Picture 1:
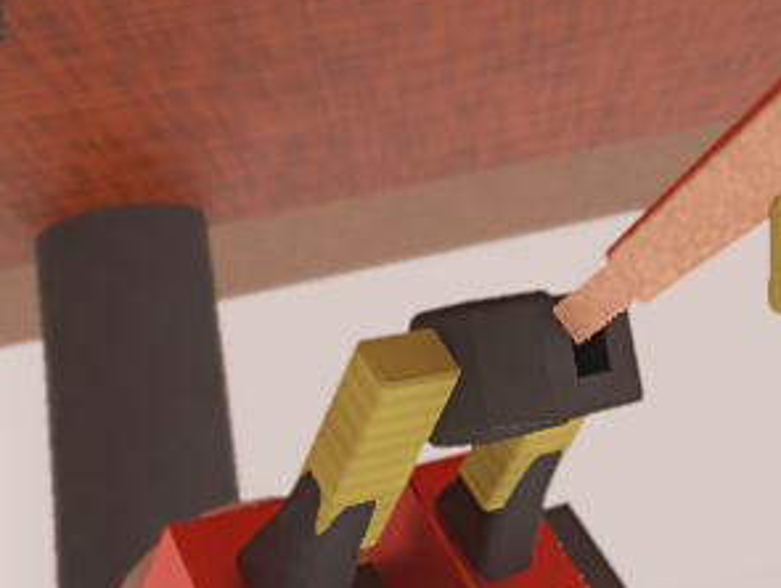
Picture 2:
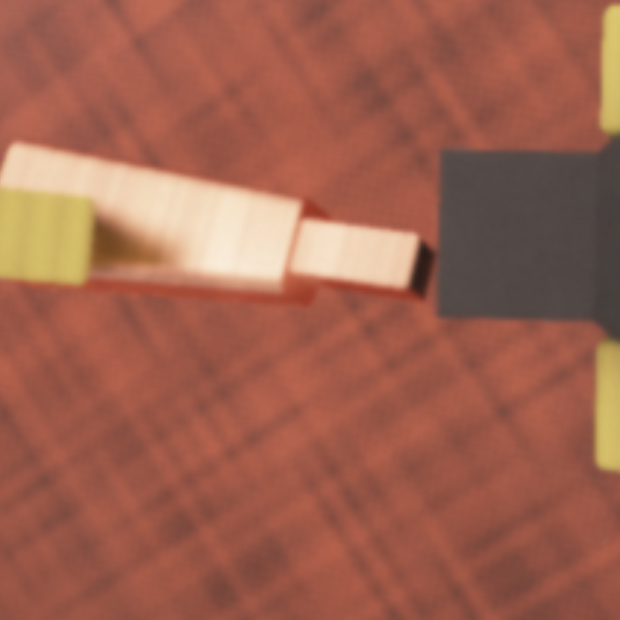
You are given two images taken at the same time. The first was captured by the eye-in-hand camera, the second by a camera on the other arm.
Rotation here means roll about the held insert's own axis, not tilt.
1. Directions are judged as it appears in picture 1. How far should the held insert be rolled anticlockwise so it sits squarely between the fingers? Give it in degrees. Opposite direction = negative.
-13
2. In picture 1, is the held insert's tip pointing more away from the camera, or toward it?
away
